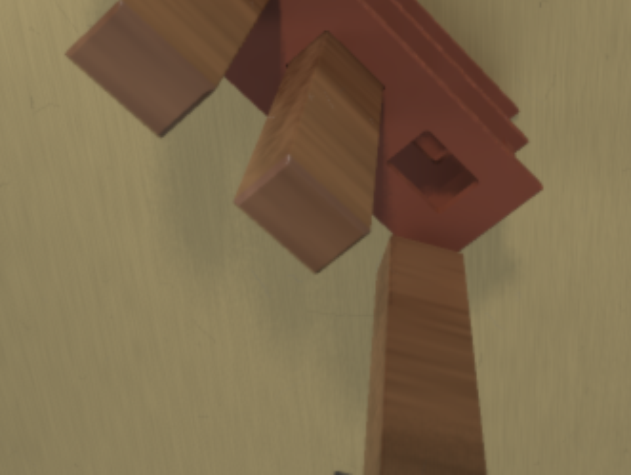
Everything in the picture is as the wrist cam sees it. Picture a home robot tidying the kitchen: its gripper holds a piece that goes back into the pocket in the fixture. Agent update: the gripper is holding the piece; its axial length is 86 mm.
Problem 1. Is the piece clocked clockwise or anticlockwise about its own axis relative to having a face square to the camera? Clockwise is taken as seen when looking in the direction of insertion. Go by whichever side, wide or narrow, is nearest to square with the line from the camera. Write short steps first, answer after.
Across its leading end, its midline runs from (386, 253) to (453, 271)
Square to the camera, that would run from (384, 263) to (455, 261)
So it's rolled about 19° clockwise
So: clockwise
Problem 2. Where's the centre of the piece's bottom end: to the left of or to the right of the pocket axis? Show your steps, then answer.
Leading end at (419, 262), pocket at (433, 172)
Gap along the axis ≈ 2.1 mm
Pushed straight in, it lands at (419, 256)
Its miss has a component of 16.4 px to the left
Scale that way ≈ 4.59 px/mm
Offset = 16.4 / 4.59 = 3.6 mm
So: left
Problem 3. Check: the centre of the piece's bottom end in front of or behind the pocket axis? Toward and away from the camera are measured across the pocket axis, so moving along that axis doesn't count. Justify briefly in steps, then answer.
Leading end at (419, 262), pocket at (433, 172)
Gap along the axis ≈ 2.1 mm
Pushed straight in, it lands at (419, 256)
Its miss has a component of 82.8 px away from the viewer
Scale that way ≈ 3.93 px/mm
Offset = 82.8 / 3.93 = 21.1 mm
So: behind
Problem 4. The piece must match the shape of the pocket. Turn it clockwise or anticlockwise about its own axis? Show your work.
Across its leading end, its midline runs from (386, 253) to (453, 271)
Matched to the pocket, that would run from (396, 240) to (443, 284)
So it's rolled about 30° anticlockwise
So: clockwise
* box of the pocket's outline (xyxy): [384, 128, 481, 215]
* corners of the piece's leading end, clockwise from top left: (392, 235), (460, 252), (446, 289), (379, 271)
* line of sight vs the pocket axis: 31°
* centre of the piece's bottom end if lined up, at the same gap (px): (433, 178)
